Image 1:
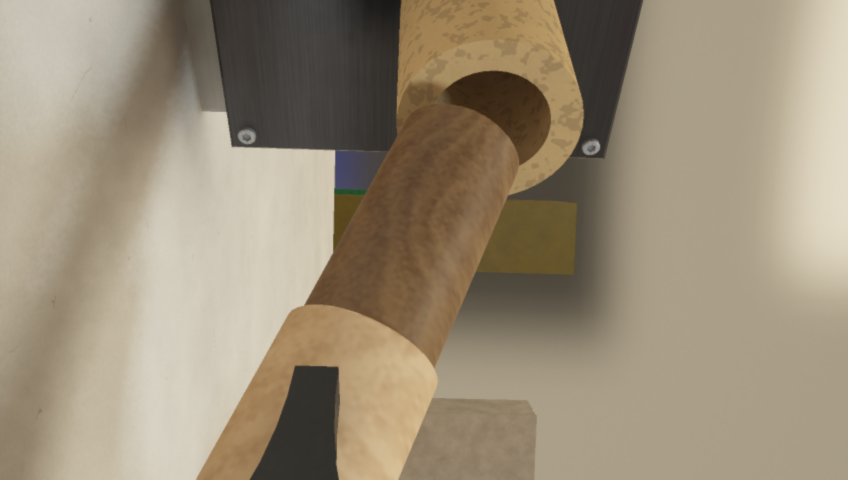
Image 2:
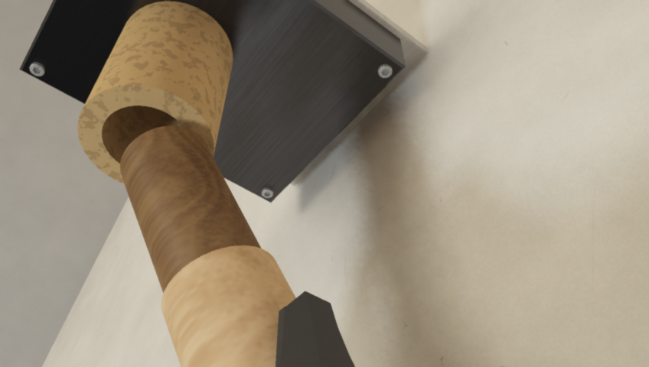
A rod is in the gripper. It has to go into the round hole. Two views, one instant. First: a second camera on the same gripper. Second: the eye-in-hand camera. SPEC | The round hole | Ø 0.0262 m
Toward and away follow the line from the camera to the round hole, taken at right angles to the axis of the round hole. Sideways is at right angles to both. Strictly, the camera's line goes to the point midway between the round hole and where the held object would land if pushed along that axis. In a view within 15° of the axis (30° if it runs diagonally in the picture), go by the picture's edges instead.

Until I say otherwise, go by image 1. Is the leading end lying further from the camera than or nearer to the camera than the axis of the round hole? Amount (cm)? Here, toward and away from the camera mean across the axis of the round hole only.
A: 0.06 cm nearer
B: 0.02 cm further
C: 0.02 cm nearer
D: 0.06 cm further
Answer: D

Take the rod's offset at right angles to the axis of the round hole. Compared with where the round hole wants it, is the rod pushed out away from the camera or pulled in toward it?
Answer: Pushed out

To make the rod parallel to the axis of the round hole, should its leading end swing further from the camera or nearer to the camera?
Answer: further

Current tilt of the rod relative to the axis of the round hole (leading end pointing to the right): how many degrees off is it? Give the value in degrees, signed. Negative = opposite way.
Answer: 23

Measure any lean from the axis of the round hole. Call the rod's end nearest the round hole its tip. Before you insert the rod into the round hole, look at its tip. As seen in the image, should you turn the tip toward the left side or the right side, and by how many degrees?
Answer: The left side, 23 degrees
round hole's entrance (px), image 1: (489, 124)
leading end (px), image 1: (463, 143)
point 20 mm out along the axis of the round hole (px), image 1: (496, 182)
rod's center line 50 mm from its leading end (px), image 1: (366, 342)
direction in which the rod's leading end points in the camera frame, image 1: [0.37, -0.77, 0.51]
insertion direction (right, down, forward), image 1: [0.00, -0.68, 0.74]
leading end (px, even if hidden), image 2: (163, 158)
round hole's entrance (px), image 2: (146, 142)
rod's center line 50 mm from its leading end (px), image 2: (218, 282)
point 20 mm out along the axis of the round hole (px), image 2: (131, 187)
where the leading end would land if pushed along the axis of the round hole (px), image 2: (166, 147)
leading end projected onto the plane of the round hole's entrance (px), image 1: (462, 130)
